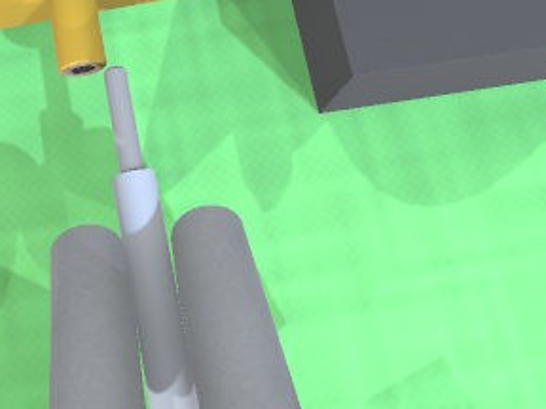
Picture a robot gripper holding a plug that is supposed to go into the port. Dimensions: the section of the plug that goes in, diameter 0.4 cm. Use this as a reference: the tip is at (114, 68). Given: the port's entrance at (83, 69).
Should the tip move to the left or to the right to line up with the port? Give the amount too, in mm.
Left, 5 mm

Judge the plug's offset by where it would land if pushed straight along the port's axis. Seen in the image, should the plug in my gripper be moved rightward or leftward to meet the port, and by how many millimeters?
Leftward, 5 mm

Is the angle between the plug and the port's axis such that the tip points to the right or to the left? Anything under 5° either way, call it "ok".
ok

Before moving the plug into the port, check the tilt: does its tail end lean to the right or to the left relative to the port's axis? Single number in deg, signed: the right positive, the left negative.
0

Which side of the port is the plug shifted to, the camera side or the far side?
The camera side, 2 mm.

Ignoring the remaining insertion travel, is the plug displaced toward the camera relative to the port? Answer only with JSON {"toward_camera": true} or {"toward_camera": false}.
{"toward_camera": true}

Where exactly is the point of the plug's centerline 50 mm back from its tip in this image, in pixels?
(171, 392)

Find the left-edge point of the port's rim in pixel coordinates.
(70, 71)

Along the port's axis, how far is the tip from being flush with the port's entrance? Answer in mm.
1 mm

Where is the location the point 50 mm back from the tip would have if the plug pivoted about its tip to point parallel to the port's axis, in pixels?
(171, 392)

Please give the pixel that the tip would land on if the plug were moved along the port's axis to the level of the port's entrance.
(112, 60)
